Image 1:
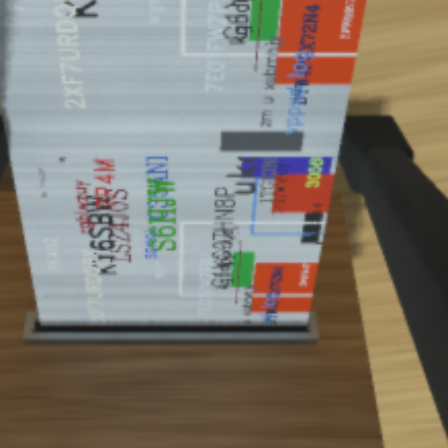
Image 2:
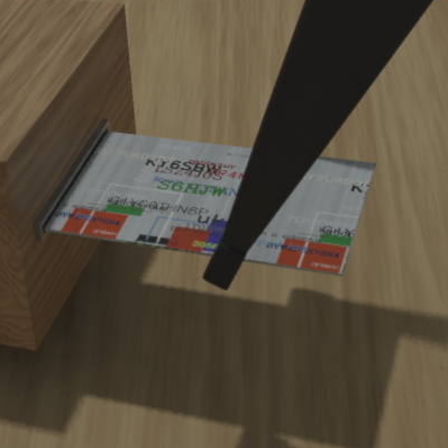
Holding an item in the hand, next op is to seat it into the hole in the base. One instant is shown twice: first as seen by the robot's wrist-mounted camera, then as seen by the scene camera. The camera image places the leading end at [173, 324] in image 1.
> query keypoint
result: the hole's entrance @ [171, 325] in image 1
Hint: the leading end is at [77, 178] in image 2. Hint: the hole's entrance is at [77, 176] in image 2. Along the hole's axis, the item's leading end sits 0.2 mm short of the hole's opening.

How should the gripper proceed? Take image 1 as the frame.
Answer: It's lined up and straight, so slide it straight in.
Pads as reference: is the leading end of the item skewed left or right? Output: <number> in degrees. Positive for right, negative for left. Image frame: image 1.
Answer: 0
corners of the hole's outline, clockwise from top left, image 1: [35, 319], [307, 319], [308, 331], [33, 331]
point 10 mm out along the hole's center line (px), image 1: [171, 297]
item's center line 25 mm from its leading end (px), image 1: [173, 251]
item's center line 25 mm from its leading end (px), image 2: [154, 188]
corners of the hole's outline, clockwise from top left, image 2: [108, 126], [108, 133], [43, 233], [42, 226]
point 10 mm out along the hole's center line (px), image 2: [108, 180]
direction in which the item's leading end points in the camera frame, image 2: [-0.93, -0.11, 0.36]
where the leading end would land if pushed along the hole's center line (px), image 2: [77, 178]
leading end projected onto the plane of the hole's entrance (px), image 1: [173, 324]
